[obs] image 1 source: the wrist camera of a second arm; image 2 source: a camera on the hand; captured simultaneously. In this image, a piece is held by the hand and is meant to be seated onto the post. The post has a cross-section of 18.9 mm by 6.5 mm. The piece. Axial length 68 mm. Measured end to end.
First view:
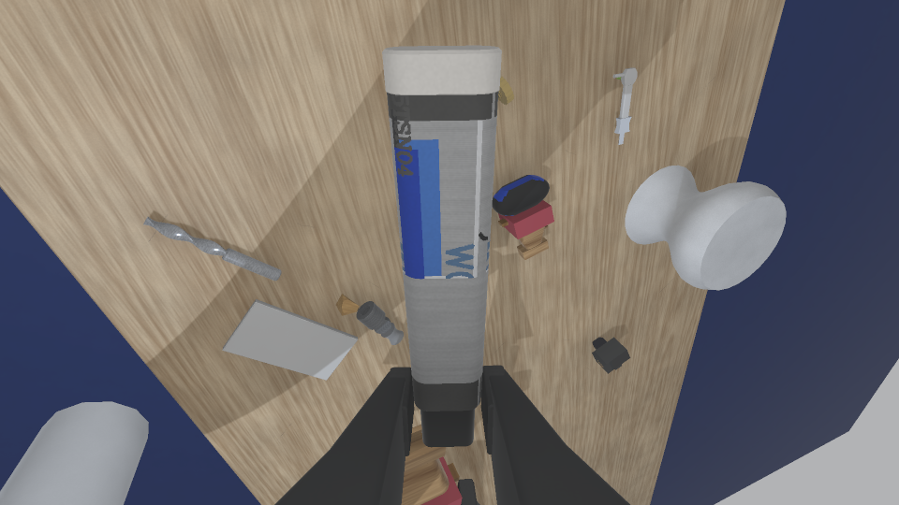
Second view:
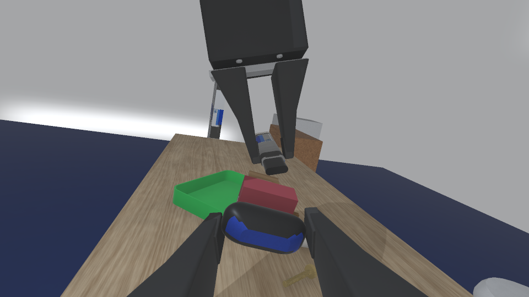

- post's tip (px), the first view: (448, 438)
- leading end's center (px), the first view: (413, 442)
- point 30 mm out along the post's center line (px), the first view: (448, 481)
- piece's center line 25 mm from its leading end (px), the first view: (412, 474)
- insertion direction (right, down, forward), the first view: [-0.01, -0.84, -0.54]
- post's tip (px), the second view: (276, 170)
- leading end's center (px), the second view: (261, 180)
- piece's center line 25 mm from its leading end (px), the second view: (262, 197)
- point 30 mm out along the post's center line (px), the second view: (283, 186)
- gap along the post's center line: 7.5 mm
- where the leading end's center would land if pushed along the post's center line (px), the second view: (261, 176)
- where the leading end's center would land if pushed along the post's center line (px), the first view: (412, 430)

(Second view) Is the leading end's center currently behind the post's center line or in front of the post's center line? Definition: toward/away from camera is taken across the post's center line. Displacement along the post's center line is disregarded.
behind

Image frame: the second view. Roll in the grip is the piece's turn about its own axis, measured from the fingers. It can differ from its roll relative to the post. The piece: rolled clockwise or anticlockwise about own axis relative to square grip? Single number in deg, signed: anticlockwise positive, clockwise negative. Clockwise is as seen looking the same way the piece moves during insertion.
-19.9

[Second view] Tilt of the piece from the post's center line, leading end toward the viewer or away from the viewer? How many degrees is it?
toward, 1.4 deg

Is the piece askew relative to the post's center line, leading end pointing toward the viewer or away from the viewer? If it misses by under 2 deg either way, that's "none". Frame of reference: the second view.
none

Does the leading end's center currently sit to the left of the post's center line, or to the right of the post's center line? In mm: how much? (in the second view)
left, 14.0 mm

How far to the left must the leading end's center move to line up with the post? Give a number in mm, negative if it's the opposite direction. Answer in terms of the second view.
-14.0

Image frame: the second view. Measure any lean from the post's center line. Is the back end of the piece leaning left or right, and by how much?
Left, 4.6°

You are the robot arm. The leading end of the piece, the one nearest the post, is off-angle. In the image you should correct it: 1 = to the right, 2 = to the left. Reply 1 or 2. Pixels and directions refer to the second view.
2

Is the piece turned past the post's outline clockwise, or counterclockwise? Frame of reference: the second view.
clockwise

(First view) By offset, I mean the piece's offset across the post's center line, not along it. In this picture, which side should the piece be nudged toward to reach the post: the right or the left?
It should be nudged toward the right.
